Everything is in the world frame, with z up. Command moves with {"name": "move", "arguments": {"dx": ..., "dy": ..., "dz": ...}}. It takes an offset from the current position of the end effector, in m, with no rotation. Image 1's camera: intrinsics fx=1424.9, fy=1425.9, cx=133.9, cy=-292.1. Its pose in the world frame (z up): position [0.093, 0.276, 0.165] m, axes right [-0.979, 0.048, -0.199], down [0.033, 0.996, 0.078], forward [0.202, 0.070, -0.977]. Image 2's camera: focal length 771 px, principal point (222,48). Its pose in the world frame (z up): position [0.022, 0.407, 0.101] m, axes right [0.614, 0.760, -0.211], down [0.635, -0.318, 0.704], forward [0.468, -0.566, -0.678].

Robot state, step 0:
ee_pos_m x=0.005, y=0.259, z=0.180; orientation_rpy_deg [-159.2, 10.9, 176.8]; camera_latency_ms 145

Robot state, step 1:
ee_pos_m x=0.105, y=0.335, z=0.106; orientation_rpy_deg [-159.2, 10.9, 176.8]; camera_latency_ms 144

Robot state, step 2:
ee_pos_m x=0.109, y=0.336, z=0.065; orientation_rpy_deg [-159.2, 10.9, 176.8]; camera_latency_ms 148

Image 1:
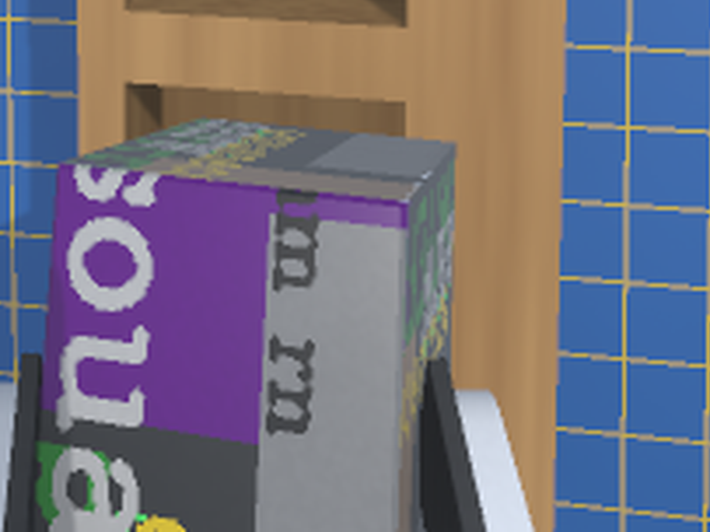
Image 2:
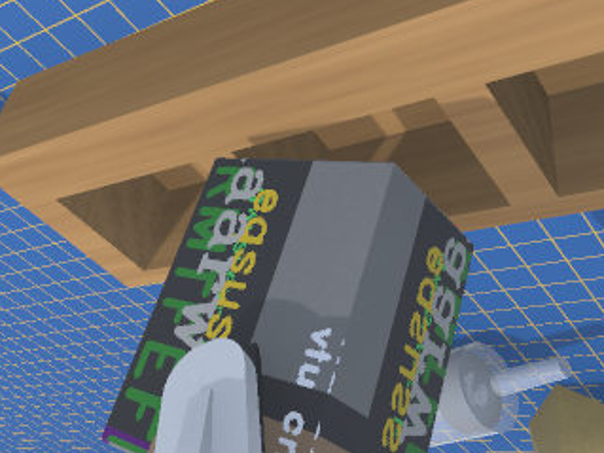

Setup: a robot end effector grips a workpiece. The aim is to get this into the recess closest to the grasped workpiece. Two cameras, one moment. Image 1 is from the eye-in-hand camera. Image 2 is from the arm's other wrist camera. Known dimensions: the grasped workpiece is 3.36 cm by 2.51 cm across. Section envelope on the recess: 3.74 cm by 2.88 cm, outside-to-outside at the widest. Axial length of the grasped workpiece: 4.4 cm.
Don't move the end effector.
{"name": "move", "arguments": {"dx": 0.000, "dy": 0.000, "dz": 0.000}}

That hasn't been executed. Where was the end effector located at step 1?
x=0.105, y=0.335, z=0.106

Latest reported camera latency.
148 ms
